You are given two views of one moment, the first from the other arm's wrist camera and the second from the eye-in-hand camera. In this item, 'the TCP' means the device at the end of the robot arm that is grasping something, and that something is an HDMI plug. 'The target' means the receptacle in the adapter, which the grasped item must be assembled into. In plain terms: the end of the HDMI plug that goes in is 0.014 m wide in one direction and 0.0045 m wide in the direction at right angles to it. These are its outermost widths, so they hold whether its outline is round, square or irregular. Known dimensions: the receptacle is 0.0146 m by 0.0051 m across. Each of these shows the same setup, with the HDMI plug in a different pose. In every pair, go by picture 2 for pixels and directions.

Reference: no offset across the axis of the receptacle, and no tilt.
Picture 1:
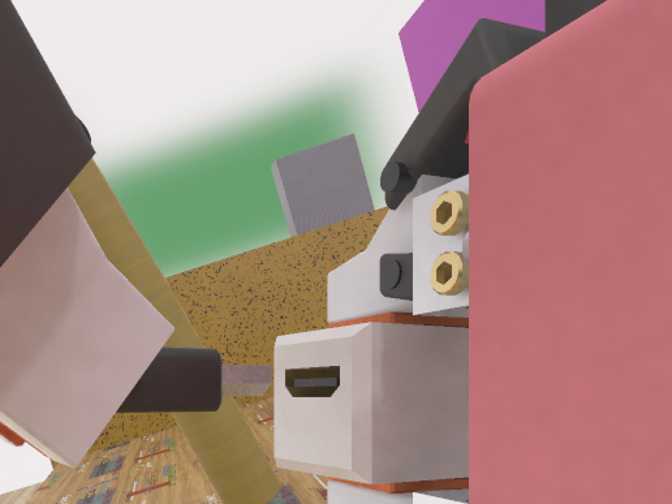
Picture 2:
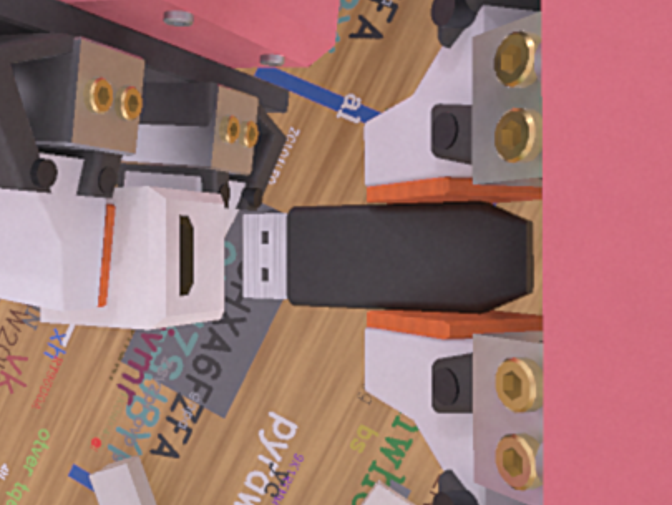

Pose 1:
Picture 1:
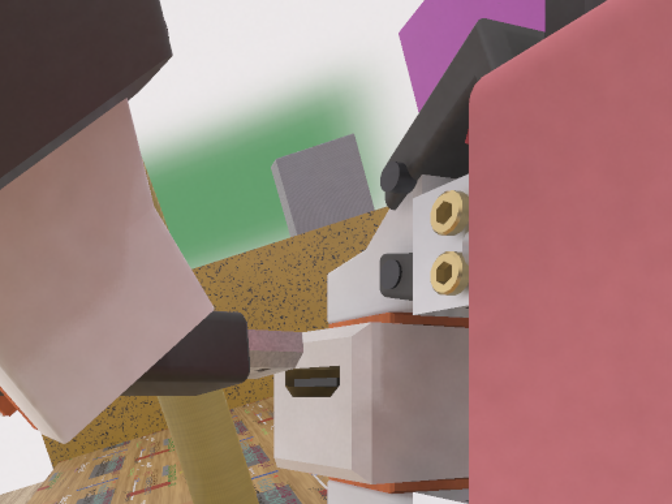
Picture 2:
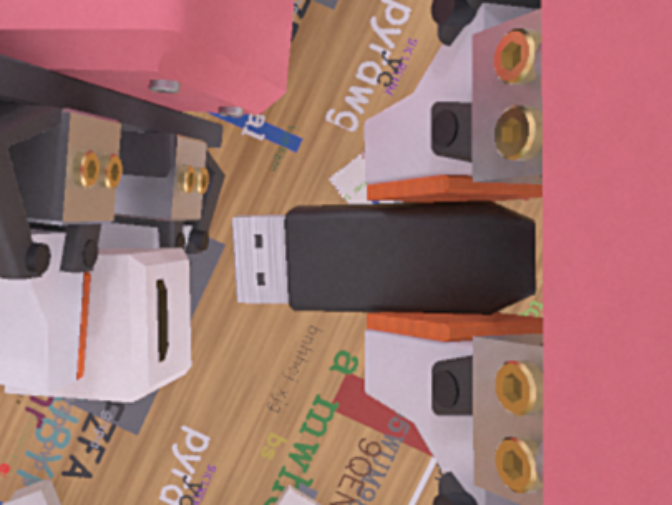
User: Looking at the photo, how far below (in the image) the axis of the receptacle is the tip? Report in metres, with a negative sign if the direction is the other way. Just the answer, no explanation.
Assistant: -0.0107

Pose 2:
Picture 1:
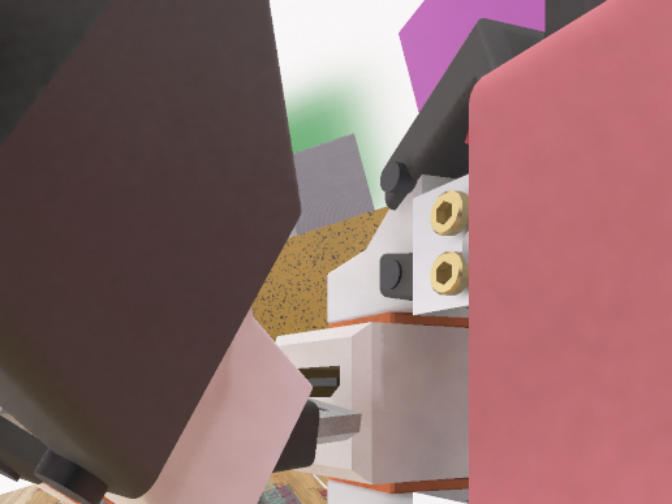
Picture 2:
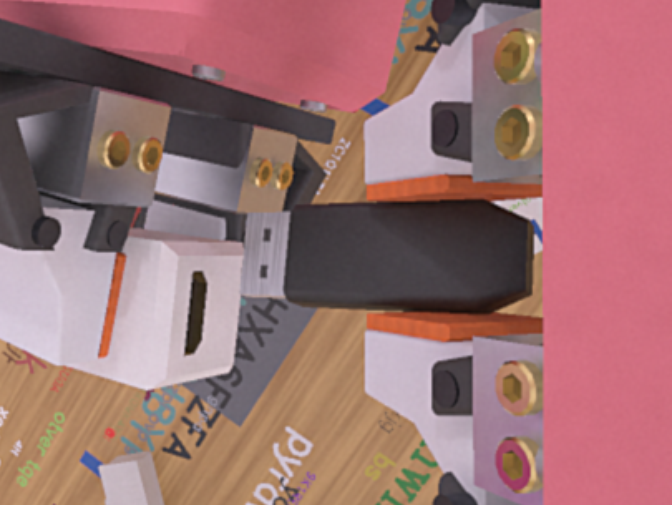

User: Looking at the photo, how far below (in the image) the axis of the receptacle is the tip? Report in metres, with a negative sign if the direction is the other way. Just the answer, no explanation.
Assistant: -0.0112

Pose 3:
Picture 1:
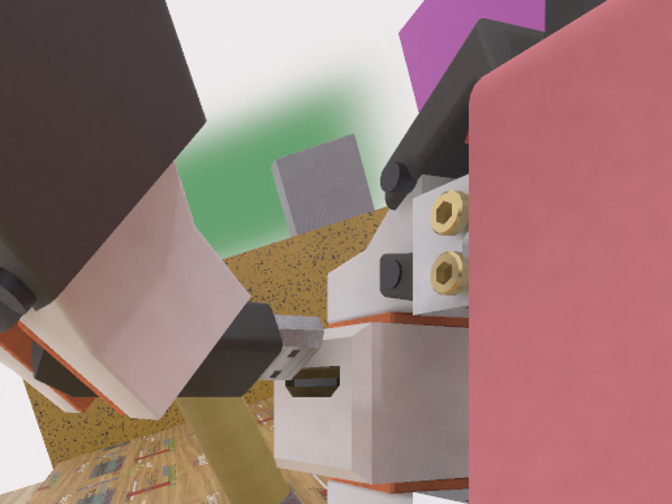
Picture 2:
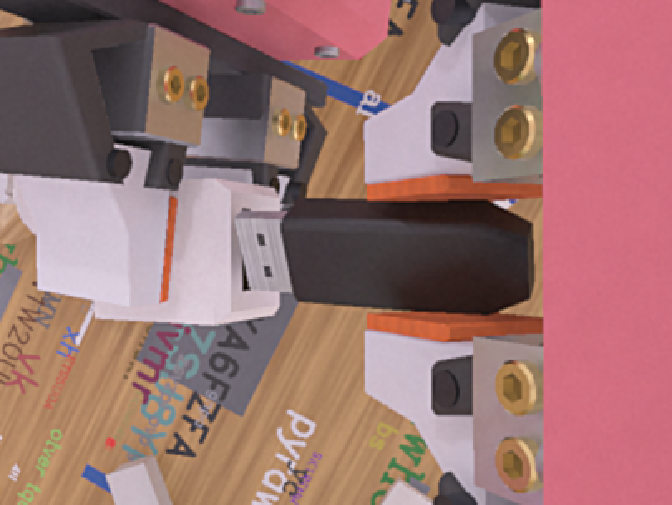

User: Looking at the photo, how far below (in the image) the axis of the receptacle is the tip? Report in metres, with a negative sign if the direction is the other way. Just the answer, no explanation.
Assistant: -0.0003

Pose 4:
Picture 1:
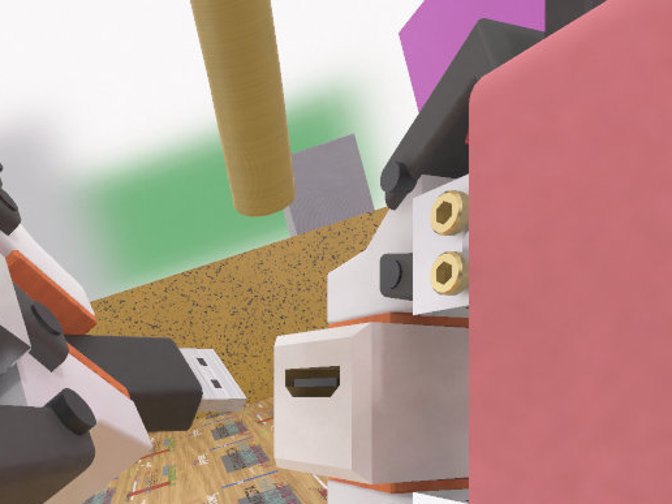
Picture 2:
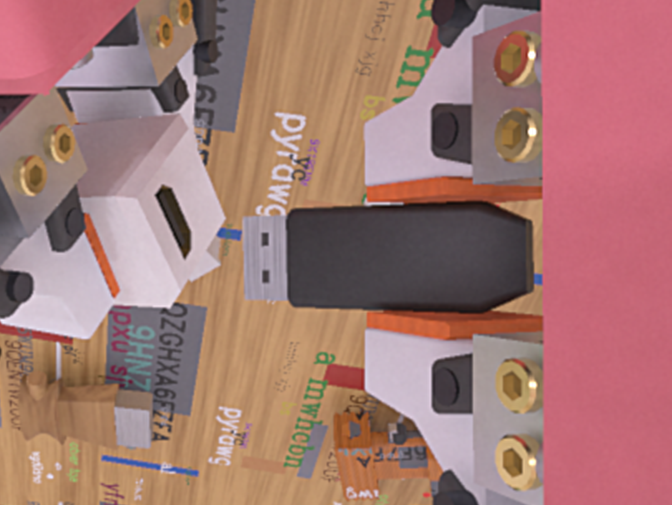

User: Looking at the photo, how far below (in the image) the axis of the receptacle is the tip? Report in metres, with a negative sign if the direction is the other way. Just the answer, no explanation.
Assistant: 0.0066

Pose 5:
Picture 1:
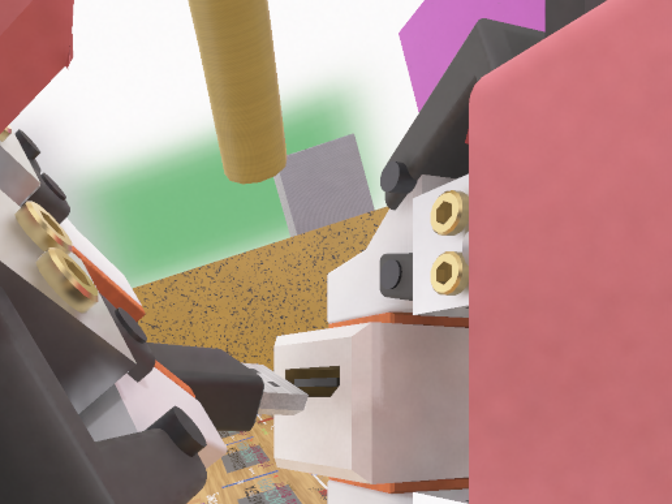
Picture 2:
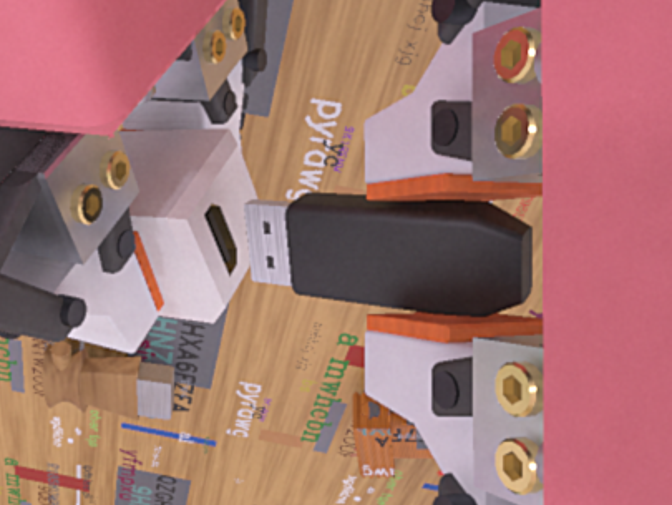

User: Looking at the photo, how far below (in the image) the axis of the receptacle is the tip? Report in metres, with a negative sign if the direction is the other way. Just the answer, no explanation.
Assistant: -0.0001
